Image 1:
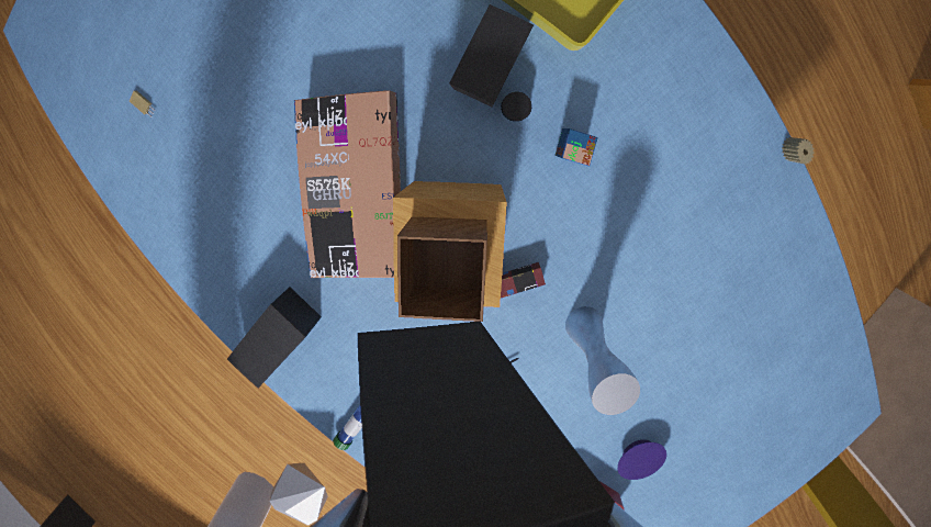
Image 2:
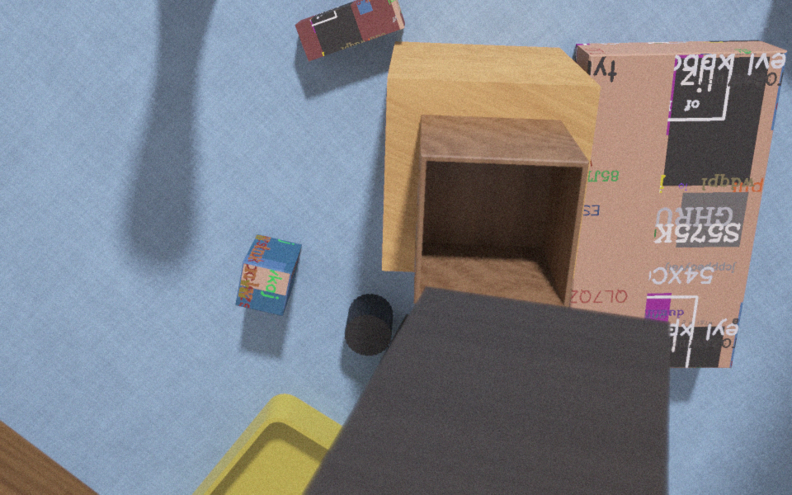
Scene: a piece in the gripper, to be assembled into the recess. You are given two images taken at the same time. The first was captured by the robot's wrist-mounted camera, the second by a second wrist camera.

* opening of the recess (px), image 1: (441,280)
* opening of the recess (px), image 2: (497,236)

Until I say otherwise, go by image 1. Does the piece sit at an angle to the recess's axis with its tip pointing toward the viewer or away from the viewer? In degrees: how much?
away, 6.9°
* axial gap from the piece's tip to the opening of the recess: 82 mm

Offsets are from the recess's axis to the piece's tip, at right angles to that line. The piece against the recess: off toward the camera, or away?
away

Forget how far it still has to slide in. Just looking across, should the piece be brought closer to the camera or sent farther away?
closer

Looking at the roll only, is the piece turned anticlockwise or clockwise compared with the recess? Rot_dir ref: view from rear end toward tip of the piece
anticlockwise

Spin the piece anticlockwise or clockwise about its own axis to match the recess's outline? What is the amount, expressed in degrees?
clockwise, 2.2°
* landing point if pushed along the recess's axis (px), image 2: (493,222)
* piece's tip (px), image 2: (534,399)

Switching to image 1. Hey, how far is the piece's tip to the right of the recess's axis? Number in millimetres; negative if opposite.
2

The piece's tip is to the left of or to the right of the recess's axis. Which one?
right

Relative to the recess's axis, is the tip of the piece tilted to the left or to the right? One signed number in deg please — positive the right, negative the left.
-15.2

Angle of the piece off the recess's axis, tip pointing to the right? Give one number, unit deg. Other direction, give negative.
-15.2
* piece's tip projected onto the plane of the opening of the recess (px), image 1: (443,287)

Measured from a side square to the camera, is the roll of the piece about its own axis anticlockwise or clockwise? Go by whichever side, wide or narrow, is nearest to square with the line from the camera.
clockwise
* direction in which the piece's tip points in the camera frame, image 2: [0.31, -0.42, 0.85]
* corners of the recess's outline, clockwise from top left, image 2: (426,160), (583,167), (564,305), (419,299)
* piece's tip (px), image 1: (422,380)
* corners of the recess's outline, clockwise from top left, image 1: (400,238), (484,242), (480,319), (401,315)
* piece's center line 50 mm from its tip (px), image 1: (458,487)
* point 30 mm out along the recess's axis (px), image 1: (434,304)
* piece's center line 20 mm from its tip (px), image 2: (513,480)
